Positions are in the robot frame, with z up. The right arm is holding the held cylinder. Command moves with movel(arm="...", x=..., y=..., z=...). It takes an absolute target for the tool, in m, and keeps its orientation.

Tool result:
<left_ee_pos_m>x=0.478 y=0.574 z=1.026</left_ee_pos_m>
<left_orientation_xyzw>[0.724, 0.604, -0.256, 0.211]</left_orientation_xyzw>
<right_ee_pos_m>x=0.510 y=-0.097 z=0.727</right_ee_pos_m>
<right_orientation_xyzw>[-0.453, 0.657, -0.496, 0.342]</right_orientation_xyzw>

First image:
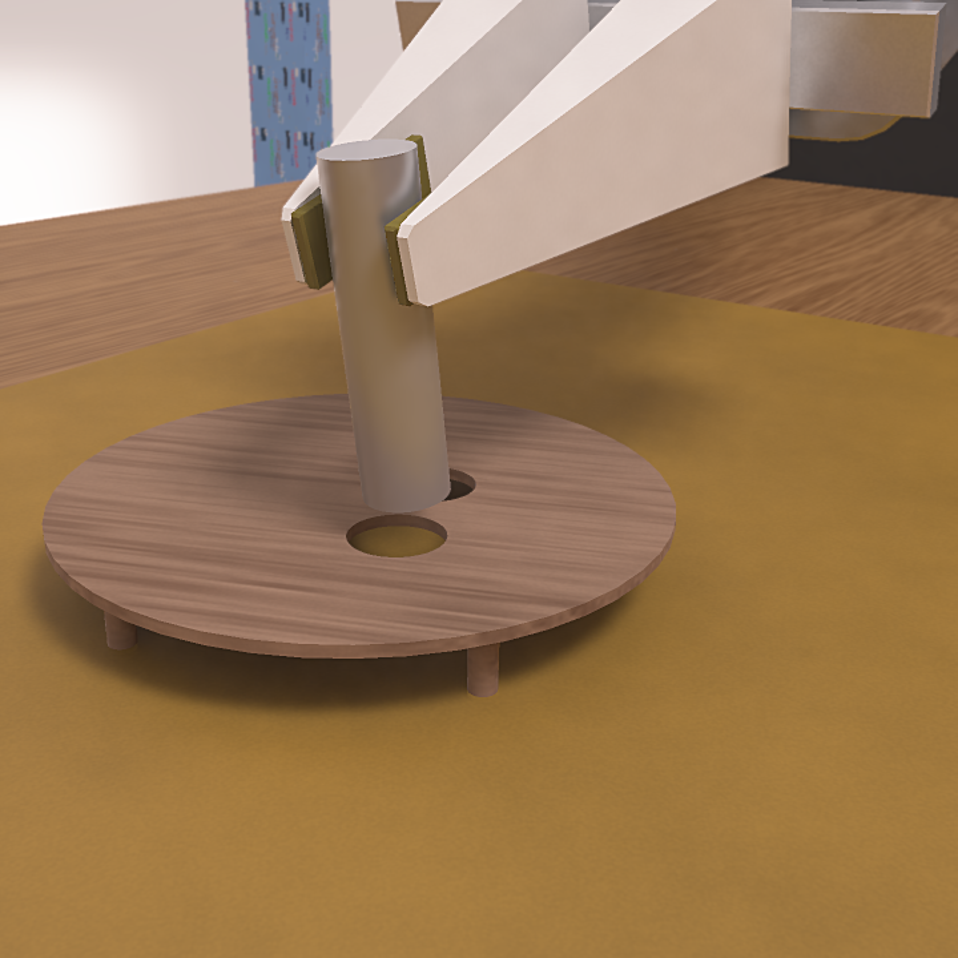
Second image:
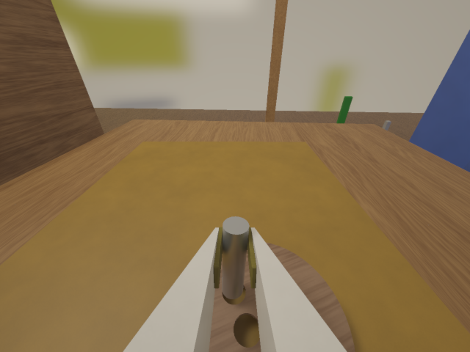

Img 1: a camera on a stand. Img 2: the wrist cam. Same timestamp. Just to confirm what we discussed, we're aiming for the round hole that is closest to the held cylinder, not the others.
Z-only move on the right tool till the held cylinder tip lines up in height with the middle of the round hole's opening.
movel(arm="right", x=0.510, y=-0.097, z=0.719)
